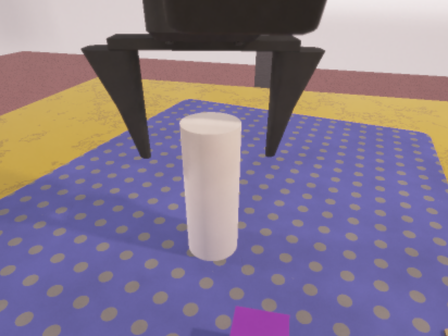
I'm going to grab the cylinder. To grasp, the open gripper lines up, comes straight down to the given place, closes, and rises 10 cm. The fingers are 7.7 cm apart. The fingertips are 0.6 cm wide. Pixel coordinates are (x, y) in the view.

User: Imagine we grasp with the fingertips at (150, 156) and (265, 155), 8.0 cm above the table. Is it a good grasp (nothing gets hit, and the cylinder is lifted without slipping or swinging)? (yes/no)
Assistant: yes
